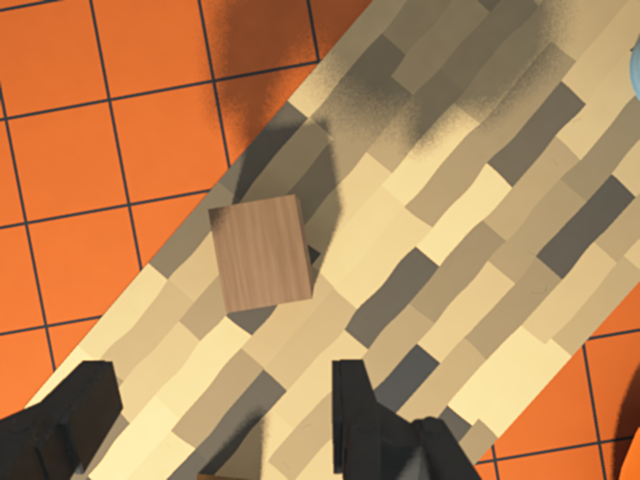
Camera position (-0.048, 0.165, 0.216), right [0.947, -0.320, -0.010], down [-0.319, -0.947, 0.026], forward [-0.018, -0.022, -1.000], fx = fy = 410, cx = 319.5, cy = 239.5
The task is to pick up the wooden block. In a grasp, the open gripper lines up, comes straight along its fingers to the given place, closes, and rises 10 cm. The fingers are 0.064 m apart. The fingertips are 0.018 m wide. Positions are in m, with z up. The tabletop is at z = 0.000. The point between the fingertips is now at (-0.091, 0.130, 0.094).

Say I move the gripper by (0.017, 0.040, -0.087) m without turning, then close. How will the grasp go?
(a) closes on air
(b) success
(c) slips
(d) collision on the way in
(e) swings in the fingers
b
